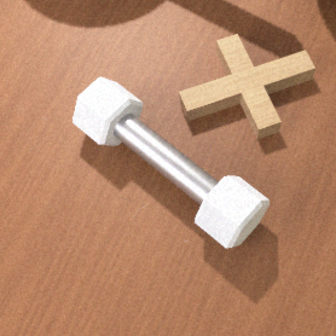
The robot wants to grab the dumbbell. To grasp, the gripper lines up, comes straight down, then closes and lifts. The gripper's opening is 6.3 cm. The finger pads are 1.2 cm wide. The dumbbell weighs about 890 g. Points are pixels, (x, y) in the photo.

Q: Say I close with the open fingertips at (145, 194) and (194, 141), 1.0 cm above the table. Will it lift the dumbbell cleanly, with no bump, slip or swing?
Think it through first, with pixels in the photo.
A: Way in: clear.
The fingers overlap it by 2.5 cm from their tips.
Width at the pads: 2.3 cm
Once gripped, the pads press on it head-on.
Weight: about 890 g
Center of mass: (167, 160), 0.2 cm horizontally from the middle of where it's gripped
The pads can hold that.
Answer: Yes
